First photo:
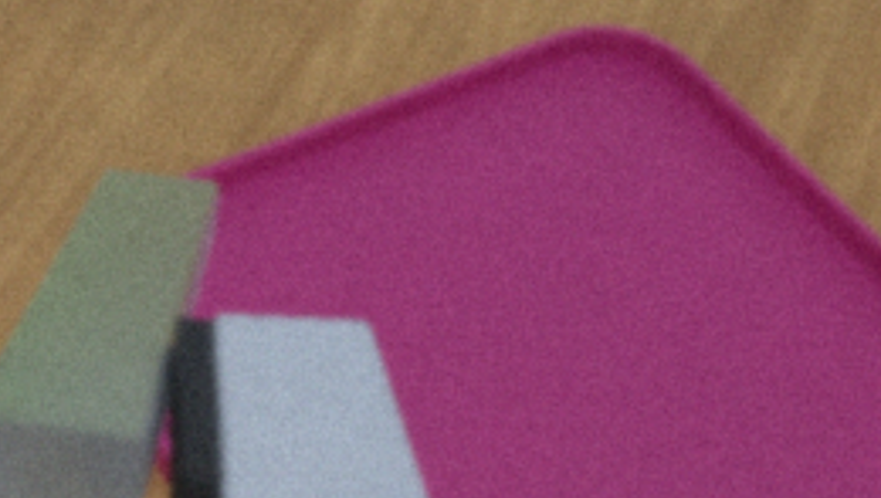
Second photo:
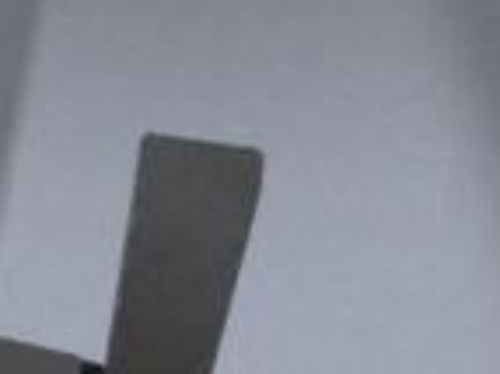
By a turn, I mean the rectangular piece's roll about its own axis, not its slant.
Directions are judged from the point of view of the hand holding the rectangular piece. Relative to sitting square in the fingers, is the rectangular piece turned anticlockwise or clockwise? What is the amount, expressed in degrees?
3.0° clockwise
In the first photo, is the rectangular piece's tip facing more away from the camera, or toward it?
Away
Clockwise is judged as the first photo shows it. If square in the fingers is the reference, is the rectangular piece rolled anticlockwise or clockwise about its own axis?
Clockwise
